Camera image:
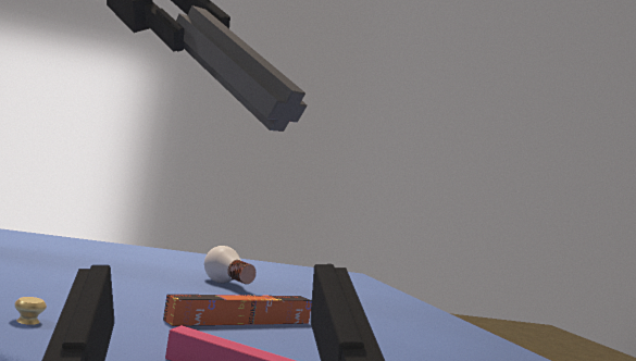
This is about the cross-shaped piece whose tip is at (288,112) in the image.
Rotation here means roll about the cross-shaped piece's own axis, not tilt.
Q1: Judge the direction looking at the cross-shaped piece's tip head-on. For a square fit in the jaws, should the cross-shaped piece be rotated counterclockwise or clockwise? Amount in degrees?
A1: counterclockwise, 27°
